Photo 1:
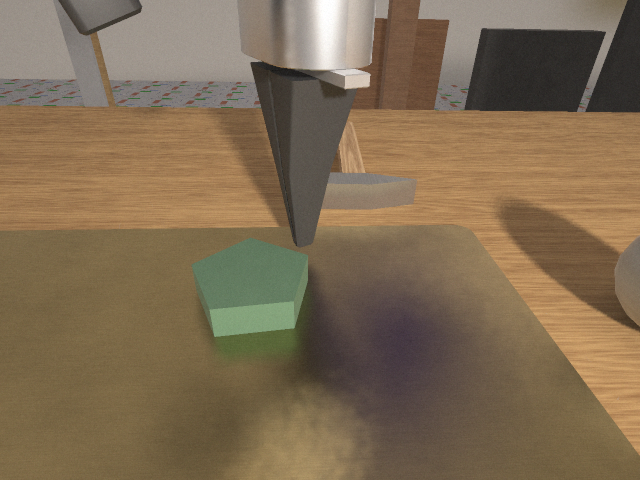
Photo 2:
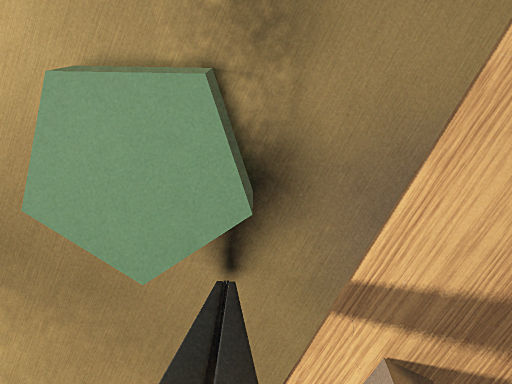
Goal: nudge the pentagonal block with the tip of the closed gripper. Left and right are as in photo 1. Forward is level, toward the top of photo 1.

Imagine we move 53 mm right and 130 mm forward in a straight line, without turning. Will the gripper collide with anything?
Yes.
